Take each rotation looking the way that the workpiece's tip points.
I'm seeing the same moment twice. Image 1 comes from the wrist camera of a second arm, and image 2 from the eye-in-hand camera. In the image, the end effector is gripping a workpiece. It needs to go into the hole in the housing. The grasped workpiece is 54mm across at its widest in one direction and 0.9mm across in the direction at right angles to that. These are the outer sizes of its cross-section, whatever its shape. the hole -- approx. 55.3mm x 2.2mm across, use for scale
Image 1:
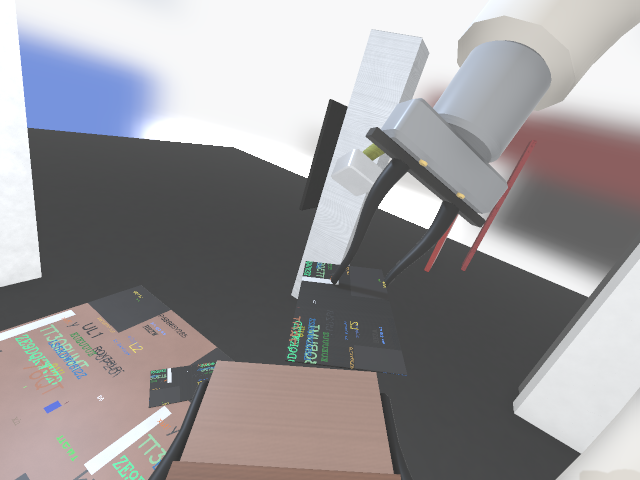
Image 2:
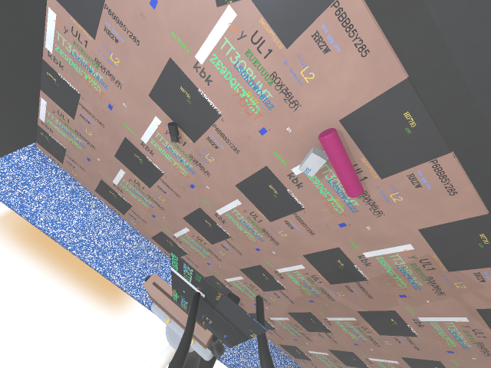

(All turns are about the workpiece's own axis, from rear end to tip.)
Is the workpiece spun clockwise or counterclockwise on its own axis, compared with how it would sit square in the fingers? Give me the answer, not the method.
clockwise
